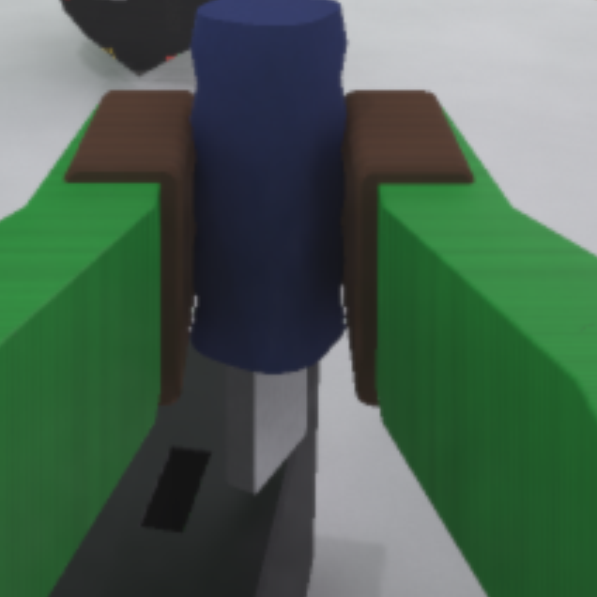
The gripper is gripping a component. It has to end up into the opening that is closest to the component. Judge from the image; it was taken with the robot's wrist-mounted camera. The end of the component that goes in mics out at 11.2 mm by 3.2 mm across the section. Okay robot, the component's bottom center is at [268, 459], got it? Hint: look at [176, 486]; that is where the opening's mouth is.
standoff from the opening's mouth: 2.2 mm
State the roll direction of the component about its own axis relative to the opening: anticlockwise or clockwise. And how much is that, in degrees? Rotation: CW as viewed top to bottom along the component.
clockwise, 19 degrees
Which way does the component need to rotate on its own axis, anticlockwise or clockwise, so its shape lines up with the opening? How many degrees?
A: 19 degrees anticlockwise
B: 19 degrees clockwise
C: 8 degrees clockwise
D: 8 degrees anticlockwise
A
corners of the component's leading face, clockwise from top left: [279, 427], [304, 435], [255, 494], [229, 484]
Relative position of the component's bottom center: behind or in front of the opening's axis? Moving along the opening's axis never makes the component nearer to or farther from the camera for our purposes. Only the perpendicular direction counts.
behind
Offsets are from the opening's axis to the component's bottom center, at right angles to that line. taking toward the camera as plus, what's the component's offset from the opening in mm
-1.1 mm
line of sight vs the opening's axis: 55 degrees
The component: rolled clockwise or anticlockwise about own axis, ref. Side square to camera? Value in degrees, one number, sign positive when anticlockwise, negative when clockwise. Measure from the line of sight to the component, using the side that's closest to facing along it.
-29
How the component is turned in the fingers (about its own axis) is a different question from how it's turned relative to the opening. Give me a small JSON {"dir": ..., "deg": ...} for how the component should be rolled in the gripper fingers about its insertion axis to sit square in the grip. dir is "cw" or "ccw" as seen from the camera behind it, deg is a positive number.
{"dir": "ccw", "deg": 29}
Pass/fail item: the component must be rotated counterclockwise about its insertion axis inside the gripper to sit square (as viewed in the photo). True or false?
True
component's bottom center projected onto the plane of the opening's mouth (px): [267, 480]
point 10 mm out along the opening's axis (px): [179, 390]
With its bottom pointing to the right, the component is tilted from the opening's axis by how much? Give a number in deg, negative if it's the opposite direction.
1
